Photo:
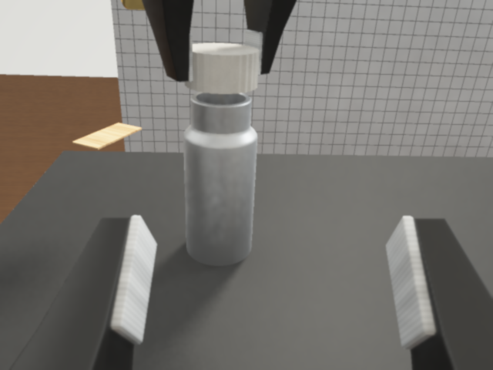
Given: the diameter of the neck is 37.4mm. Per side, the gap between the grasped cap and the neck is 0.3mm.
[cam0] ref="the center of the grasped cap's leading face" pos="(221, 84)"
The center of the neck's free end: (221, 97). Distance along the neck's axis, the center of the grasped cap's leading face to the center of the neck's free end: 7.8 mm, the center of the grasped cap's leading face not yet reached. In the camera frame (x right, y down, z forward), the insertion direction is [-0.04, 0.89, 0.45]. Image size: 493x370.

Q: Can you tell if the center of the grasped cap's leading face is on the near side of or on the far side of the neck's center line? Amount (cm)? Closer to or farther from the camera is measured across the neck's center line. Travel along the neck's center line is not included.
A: Can't tell exactly from this view: probably between 0.6 cm to the near side and 0.5 cm to the far side. I'd look again from closer, or from another side.
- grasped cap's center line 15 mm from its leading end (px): (221, 59)
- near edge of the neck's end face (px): (221, 105)
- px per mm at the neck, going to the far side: 0.4
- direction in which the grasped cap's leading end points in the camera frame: [-0.04, 0.89, 0.45]
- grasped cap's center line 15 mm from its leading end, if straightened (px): (221, 59)
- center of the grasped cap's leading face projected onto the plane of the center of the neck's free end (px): (220, 97)
